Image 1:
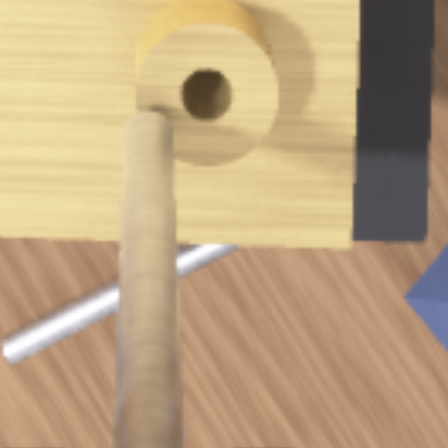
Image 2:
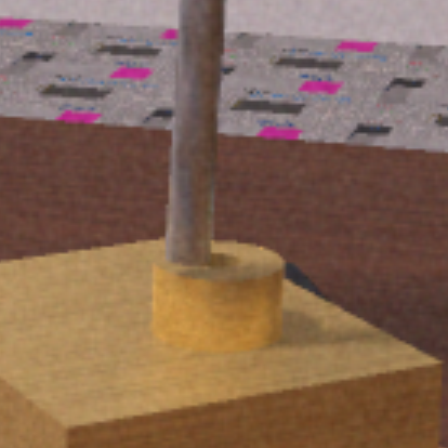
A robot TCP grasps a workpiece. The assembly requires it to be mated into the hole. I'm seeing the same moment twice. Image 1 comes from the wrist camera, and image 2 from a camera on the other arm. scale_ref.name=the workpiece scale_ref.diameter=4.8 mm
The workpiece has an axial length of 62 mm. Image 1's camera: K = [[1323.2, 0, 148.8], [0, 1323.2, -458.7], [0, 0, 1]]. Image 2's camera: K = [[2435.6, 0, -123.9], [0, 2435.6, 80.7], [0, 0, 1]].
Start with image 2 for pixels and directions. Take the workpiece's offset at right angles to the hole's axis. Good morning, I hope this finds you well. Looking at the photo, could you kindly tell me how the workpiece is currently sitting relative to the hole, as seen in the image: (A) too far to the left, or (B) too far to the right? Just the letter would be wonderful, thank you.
A
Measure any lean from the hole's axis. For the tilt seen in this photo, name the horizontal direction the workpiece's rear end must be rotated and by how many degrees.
Left, 2°
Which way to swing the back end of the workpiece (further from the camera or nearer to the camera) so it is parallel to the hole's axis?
further
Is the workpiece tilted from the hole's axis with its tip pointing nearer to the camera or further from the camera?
further
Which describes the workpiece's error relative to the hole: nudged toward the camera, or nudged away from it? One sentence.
It's nudged toward the camera.
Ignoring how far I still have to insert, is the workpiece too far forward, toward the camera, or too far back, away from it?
It's too far forward.
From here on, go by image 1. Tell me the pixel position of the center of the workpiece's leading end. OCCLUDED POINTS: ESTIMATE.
(148, 134)
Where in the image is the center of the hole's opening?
(206, 94)
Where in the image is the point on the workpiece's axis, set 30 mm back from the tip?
(148, 346)
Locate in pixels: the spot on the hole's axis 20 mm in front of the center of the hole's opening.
(217, 196)
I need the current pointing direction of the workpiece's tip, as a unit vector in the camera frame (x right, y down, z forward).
[0.00, -0.07, 1.00]
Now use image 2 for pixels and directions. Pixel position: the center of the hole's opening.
(218, 260)
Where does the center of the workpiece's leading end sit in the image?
(187, 257)
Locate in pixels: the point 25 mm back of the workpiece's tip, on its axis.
(201, 30)
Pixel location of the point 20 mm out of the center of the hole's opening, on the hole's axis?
(221, 80)
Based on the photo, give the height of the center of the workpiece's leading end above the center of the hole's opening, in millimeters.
2.0 mm
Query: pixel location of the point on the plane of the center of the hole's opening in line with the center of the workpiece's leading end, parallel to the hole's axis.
(187, 275)
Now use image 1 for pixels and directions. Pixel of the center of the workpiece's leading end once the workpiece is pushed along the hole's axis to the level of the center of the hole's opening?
(148, 125)
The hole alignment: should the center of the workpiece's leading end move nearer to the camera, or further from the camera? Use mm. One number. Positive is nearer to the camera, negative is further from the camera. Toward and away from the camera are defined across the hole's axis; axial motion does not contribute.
+2.7
